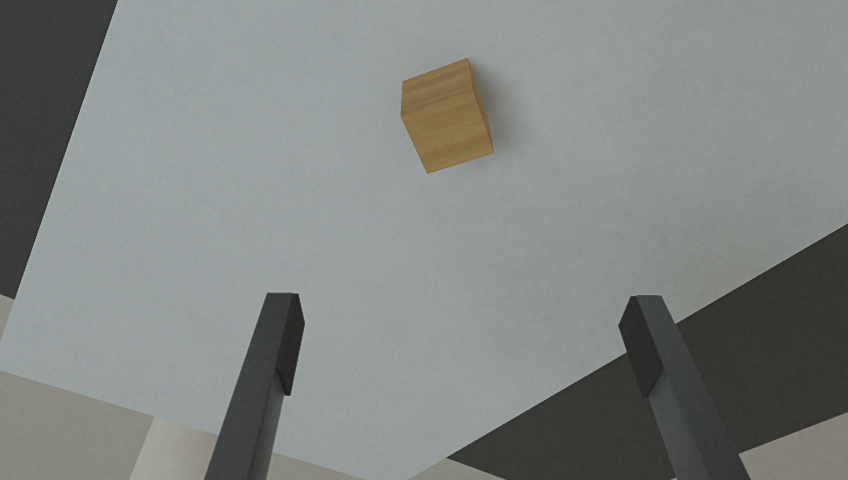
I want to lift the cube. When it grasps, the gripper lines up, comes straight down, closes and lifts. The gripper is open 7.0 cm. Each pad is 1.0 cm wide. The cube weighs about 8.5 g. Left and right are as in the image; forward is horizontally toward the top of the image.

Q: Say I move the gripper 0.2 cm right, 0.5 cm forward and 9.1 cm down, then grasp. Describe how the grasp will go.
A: It's held firmly, and lifts cleanly.

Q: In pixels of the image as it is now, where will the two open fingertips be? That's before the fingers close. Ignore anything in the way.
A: [349, 88] and [557, 91]

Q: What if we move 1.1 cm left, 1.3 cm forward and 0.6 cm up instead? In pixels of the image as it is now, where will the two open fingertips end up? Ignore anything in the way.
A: [226, 292] and [590, 295]

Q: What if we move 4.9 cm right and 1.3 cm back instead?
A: [518, 344] and [815, 346]

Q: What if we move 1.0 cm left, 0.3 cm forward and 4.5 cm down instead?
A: [290, 175] and [544, 177]

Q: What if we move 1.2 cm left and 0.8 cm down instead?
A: [255, 281] and [561, 283]
